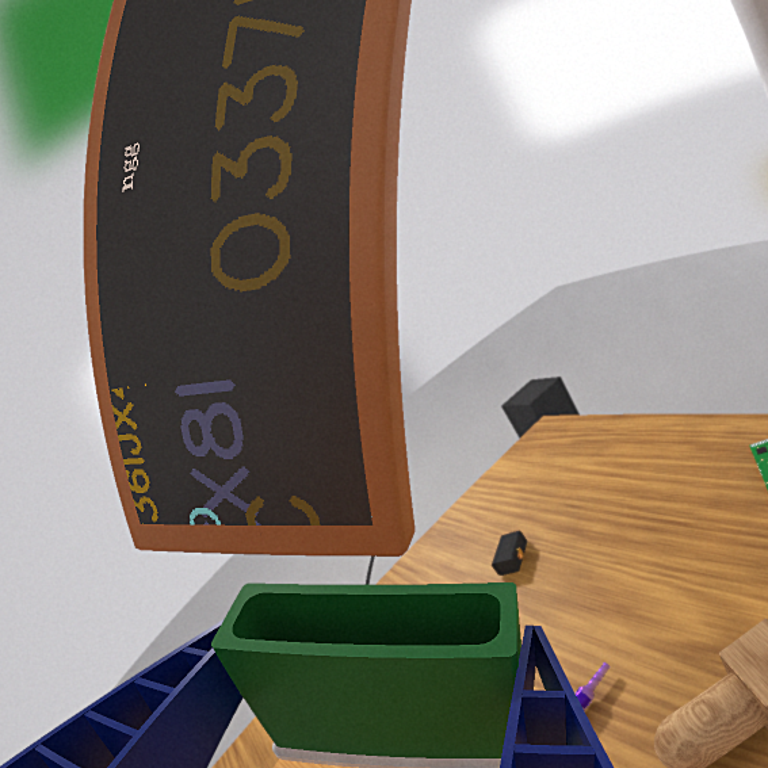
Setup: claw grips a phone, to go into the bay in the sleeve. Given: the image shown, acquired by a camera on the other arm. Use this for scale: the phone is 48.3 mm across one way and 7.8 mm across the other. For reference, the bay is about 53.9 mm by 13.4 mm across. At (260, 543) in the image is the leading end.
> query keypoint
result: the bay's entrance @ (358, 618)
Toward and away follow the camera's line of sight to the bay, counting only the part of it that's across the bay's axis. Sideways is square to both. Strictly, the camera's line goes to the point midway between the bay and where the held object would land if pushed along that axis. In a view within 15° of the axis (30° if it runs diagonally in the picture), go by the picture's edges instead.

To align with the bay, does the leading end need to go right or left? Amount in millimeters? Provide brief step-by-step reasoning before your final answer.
Leading end at (260, 543), bay at (358, 618)
Gap along the axis ≈ 24.5 mm
Pushed straight in, it lands at (308, 656)
Its miss has a component of 60.9 px left
Scale that way ≈ 5.29 px/mm
Offset = 60.9 / 5.29 = 11.5 mm
So: Right, 11.5 mm
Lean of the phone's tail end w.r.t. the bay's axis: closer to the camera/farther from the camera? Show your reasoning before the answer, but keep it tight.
If it were straight, the phone would be seen about 60° from end-on
It's seen about 65° from end-on
Its tail end leans 65 - 60 = 5° farther from the camera, so its leading end points closer to the camera
So: Farther
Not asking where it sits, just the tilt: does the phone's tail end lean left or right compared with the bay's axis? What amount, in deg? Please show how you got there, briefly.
Leading end at (260, 543)
50 mm back along its center line: (219, 189)
If it were straight, that would be at (185, 188)
The difference has a component of 32.9 px right
At about 7.66 px/mm, that's 32.9 / 7.66 = 4.3 mm
Its tail end leans asin(4.3 / 50) = 5° that way, so its leading end points left
So: Right, 5 deg
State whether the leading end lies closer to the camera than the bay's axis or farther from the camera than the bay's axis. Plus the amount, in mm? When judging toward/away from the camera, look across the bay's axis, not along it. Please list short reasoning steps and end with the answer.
Leading end at (260, 543), bay at (358, 618)
Gap along the axis ≈ 24.5 mm
Pushed straight in, it lands at (308, 656)
Its miss has a component of 18.0 px closer to the camera
Scale that way ≈ 3.74 px/mm
Offset = 18.0 / 3.74 = 4.8 mm
So: Closer, 4.8 mm
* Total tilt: 8 deg
